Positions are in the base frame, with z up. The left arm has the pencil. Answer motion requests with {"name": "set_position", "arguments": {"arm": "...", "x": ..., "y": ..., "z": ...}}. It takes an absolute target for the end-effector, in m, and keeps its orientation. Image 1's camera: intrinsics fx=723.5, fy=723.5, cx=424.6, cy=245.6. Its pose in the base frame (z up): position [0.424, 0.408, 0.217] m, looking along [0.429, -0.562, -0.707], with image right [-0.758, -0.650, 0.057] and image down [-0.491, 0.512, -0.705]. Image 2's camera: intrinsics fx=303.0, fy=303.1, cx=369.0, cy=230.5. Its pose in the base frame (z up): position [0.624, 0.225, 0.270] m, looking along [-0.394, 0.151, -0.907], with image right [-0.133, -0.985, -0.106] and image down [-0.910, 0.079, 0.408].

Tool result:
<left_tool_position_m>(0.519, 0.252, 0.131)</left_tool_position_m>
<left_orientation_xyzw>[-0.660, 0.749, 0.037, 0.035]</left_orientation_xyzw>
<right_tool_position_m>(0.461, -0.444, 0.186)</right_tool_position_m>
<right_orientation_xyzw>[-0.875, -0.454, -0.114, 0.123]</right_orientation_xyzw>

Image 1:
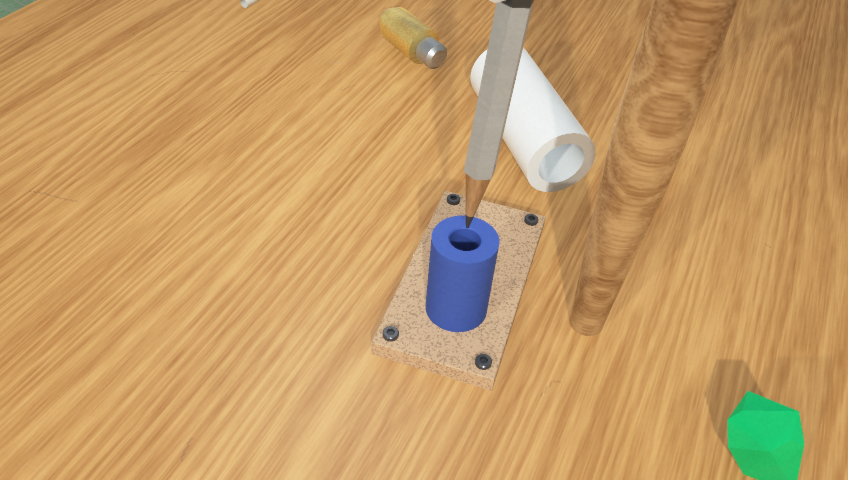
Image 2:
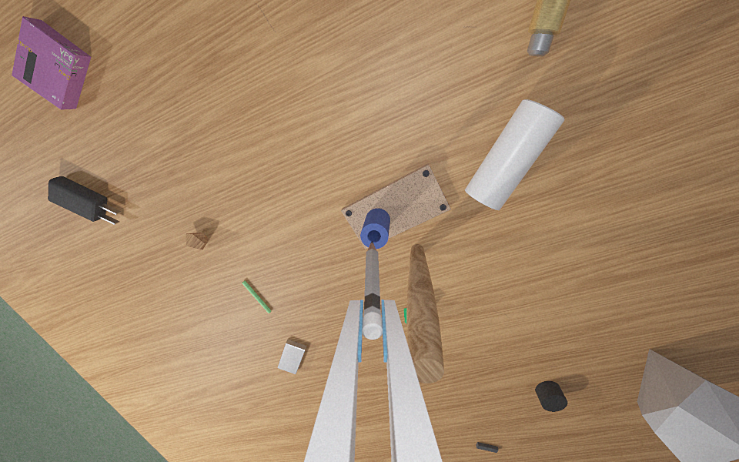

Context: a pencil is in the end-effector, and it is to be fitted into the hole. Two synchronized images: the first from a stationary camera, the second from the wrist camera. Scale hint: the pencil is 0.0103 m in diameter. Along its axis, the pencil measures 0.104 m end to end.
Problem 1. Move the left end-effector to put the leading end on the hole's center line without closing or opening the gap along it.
{"name": "set_position", "arguments": {"arm": "left", "x": 0.520, "y": 0.251, "z": 0.131}}
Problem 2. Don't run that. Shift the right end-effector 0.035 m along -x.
{"name": "set_position", "arguments": {"arm": "right", "x": 0.426, "y": -0.444, "z": 0.186}}
